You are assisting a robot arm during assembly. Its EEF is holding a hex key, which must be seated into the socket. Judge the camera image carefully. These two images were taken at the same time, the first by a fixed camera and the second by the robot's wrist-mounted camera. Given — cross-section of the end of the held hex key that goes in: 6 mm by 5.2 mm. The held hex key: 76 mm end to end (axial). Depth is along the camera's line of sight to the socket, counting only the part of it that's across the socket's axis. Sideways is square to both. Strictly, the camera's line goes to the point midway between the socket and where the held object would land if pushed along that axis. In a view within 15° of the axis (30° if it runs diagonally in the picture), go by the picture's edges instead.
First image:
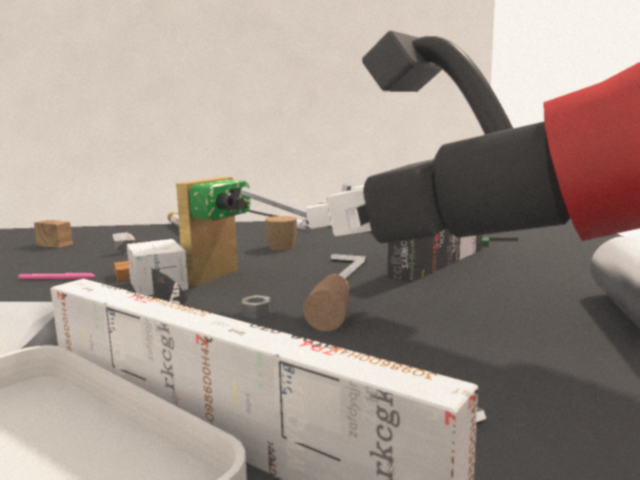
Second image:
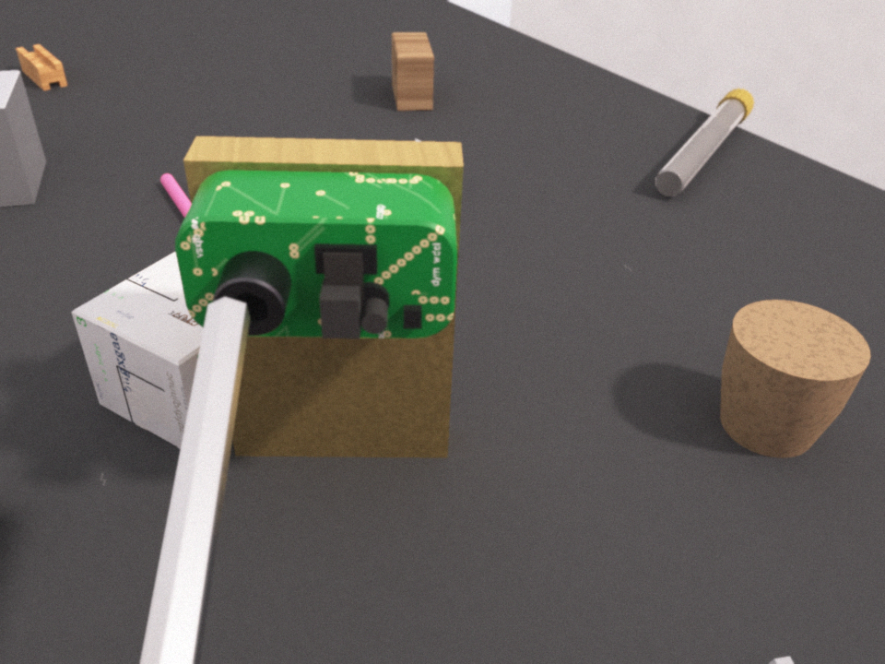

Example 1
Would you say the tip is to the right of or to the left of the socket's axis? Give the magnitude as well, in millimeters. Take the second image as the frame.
Left, 2.6 mm
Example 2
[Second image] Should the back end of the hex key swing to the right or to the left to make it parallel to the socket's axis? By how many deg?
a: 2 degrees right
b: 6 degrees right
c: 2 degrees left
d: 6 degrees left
d
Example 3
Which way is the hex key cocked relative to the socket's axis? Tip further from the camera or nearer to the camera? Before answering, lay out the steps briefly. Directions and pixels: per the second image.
Tip at (229, 309)
30 mm back along its center line: (196, 507)
If it were straight, that would be at (177, 469)
The difference has a component of 38.4 px further from the camera
At about 5.86 px/mm, that's 38.4 / 5.86 = 6.6 mm
Its back end leans asin(6.6 / 30) = 13° that way, so its tip points nearer to the camera
=> Nearer
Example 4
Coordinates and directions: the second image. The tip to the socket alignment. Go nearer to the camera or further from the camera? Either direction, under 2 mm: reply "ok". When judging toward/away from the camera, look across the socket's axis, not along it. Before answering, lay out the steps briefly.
The second image: tip at (229, 309), socket at (248, 309)
The first image: tip at (242, 190), socket at (230, 201)
Let g be the gap along the axis, d the offset away from the second image's camera, and s the offset to the right in the second image
s ≈ -2.6 mm
In the second image it looks 0.7 mm out along the axis: 0.61 g + 0.79 d + 0.01 s = 0.7
In the first image it looks 7.6 mm out along the axis: 0.77 g - 0.11 d + 0.63 s = 7.6
Solving: g = 10.9 mm, d = -7.5 mm
=> Further
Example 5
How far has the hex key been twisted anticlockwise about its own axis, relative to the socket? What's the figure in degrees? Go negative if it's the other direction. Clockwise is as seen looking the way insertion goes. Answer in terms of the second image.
2
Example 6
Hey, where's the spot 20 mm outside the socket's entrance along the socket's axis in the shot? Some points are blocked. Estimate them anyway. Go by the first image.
(254, 203)
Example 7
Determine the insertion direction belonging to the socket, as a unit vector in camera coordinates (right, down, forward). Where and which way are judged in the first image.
[-0.86, -0.09, 0.50]
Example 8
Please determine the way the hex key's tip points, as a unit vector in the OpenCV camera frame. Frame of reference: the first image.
[-0.85, -0.32, 0.41]
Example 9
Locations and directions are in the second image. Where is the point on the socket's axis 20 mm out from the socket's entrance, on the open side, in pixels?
(223, 395)
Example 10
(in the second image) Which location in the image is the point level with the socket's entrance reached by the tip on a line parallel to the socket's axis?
(243, 266)
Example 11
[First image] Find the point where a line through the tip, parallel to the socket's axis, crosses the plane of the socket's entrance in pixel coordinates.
(229, 190)
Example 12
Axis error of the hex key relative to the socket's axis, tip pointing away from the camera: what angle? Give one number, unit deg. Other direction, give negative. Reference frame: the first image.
-4
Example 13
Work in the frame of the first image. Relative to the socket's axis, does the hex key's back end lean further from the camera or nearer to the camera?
Further
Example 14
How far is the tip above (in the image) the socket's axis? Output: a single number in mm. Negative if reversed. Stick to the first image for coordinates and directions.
7.8
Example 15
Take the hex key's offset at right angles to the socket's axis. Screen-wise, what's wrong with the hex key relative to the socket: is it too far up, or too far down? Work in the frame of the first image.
It's too far up on the screen.
